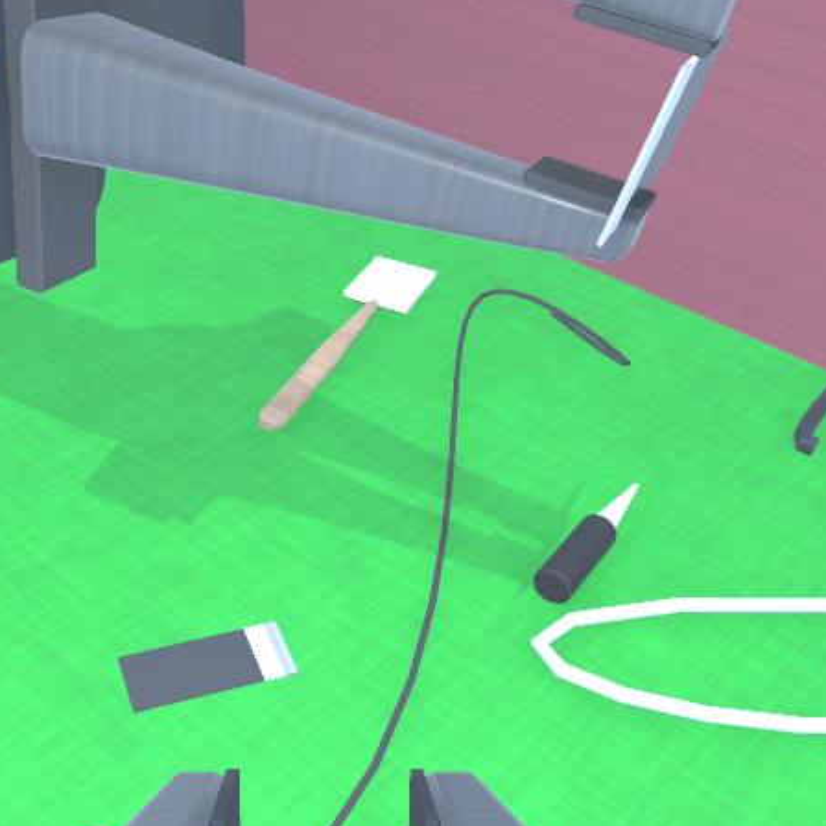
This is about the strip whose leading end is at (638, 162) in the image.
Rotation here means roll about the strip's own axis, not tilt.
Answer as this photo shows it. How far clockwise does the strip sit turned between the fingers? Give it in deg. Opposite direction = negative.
+5
